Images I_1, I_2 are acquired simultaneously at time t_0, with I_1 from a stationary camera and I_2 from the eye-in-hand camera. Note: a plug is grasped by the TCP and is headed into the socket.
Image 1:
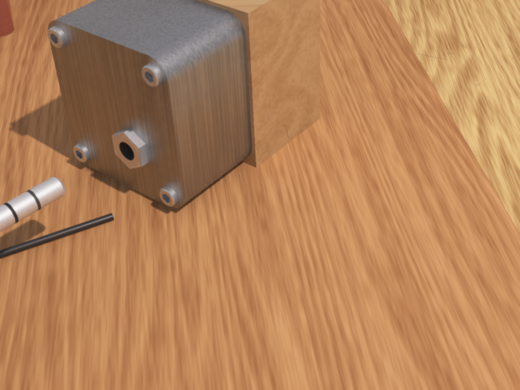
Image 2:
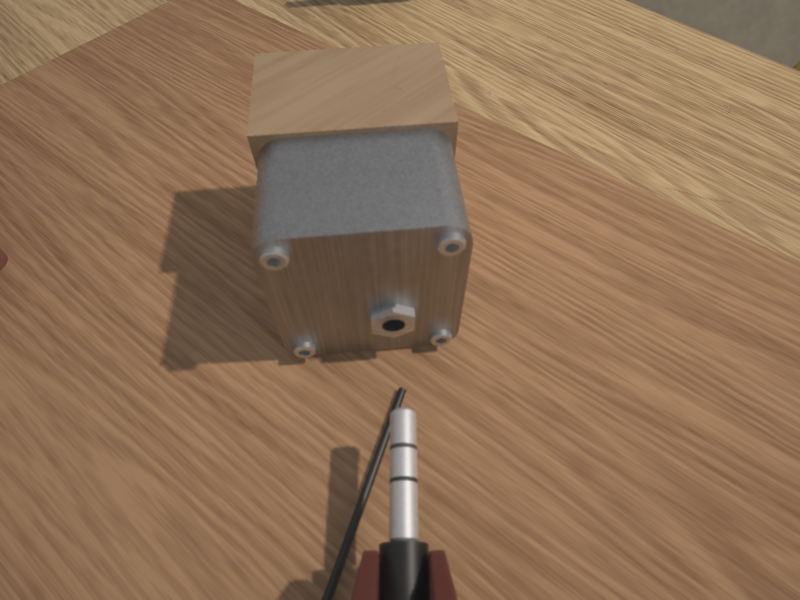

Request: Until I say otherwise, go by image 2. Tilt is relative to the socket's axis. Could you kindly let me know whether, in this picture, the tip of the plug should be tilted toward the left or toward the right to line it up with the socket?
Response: The tip should be tilted toward the left.

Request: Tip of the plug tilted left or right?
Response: Right

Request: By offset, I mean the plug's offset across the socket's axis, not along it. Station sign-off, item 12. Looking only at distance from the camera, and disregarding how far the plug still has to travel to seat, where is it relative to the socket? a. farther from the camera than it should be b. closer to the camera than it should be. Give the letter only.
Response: b
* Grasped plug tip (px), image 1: (60,184)
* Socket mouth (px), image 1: (126,151)
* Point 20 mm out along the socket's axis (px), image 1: (78,182)
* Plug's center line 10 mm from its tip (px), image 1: (31,201)
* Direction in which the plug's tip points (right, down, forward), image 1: [0.69, -0.47, 0.54]
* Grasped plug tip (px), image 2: (403,410)
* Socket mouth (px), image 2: (393,325)
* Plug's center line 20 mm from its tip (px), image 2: (403,495)
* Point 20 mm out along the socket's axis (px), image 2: (400,392)
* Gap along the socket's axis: 26.2 mm
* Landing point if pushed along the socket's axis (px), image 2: (393,319)
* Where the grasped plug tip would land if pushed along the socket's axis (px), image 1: (125,143)
